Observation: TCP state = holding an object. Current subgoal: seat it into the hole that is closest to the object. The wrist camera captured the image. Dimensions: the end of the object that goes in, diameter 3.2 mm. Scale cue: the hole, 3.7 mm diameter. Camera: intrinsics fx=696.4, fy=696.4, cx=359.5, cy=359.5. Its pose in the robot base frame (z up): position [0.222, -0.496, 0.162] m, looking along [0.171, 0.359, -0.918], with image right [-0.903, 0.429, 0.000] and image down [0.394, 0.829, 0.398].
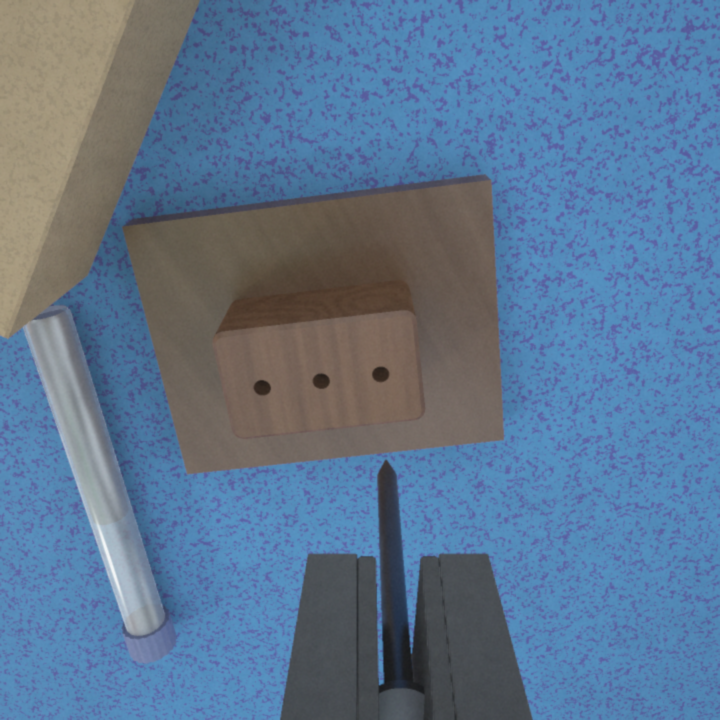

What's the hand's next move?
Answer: It's lined up and straight, so slide it straight in.
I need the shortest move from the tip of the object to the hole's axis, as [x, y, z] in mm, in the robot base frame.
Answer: [-0.1, 0.0, 0.0]
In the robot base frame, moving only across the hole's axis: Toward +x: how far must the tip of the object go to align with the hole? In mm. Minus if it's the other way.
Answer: 0
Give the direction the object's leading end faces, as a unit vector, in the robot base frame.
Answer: [0.00, 0.00, -1.00]
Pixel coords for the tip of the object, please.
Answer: (386, 460)
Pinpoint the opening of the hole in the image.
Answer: (380, 374)
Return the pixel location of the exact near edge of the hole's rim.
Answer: (380, 366)
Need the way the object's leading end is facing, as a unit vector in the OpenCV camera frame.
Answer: [0.00, -0.40, 0.92]
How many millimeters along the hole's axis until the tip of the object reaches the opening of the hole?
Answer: 34 mm
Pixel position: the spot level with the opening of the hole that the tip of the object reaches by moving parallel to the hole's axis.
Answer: (380, 374)
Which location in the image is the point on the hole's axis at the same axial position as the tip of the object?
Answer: (386, 460)
